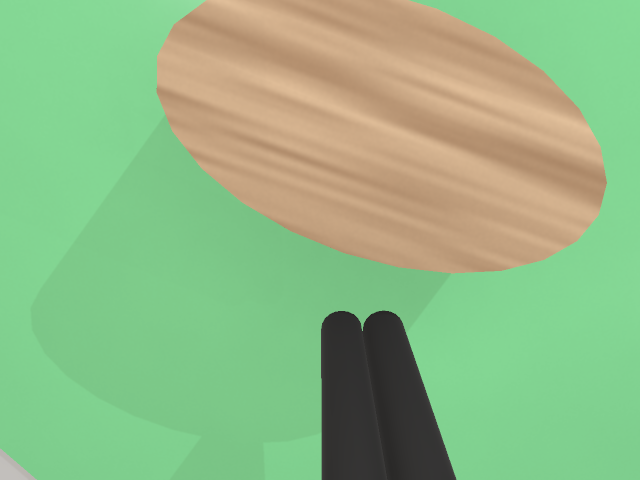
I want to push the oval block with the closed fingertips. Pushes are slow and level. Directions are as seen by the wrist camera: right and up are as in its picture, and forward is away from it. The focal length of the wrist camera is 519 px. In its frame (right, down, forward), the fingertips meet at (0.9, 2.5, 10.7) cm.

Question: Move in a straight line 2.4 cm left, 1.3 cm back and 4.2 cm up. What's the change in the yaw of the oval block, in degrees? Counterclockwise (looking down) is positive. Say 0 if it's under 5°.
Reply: -30

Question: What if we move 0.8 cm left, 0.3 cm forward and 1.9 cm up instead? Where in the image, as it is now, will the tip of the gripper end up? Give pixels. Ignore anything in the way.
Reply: (322, 266)

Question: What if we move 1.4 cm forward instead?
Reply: (356, 348)

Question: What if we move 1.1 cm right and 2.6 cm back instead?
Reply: (446, 400)

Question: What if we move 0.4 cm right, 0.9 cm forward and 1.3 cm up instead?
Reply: (376, 292)
